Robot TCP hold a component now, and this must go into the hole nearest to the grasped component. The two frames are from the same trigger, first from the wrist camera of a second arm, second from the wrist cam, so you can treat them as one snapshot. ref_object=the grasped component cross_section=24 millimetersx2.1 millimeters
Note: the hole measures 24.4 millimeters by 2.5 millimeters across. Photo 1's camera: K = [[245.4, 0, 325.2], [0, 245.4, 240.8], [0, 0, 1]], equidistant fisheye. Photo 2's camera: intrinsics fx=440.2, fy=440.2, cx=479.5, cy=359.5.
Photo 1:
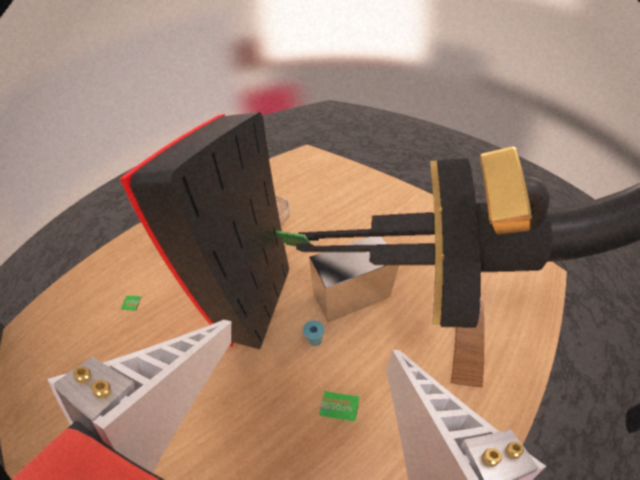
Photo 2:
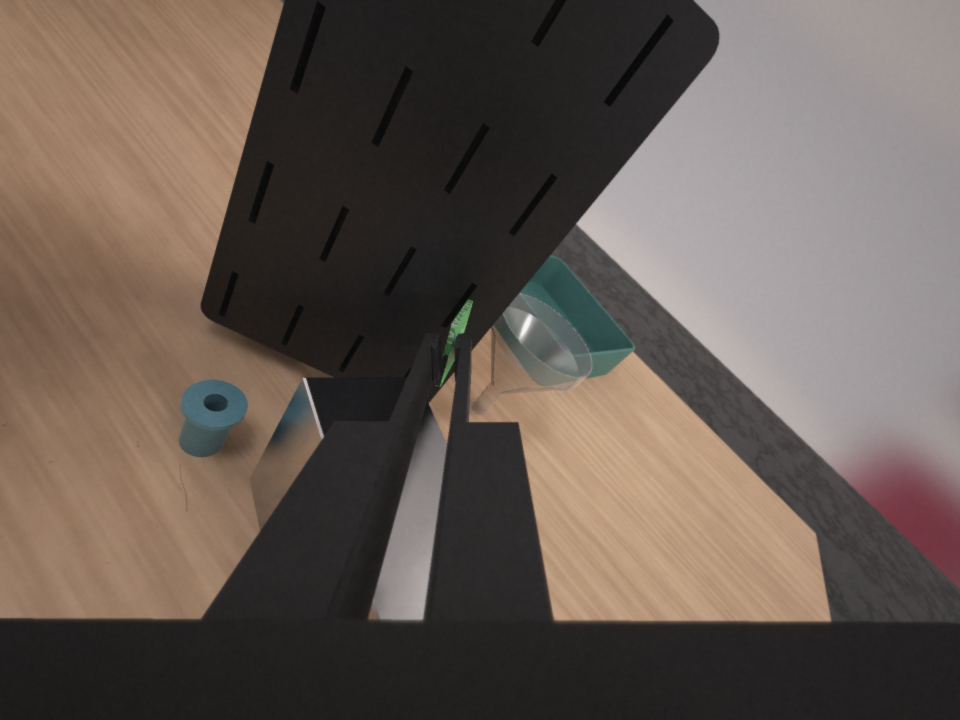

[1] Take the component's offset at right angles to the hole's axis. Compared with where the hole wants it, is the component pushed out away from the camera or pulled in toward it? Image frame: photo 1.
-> Pushed out
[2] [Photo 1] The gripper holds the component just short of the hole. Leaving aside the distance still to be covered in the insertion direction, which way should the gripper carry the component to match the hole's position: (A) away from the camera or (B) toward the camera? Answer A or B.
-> B
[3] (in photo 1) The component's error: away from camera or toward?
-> Away from the camera.
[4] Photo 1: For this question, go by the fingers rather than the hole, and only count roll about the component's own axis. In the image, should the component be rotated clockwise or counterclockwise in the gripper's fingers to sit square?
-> counterclockwise
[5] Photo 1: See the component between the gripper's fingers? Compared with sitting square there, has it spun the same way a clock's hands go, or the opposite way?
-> It has spun the same way as a clock's hands, by 16°.
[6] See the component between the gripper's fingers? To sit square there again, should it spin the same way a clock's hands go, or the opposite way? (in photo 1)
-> It should spin the opposite way to a clock's hands, by 16°.
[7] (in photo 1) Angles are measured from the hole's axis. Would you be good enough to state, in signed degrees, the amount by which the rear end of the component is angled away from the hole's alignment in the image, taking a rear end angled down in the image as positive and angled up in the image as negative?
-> +3°
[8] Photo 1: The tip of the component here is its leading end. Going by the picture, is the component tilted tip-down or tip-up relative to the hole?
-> tip-up
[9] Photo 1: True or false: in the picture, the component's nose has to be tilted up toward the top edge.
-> False
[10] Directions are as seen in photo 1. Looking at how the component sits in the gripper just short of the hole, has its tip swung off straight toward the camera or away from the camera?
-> Its tip has swung 17° away from the camera.
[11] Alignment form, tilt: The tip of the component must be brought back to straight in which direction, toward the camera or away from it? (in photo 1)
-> The tip must be brought back 17° toward the camera.
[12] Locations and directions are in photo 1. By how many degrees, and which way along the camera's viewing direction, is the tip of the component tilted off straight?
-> 17° away from the camera
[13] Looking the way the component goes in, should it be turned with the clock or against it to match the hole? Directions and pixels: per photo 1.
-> With it
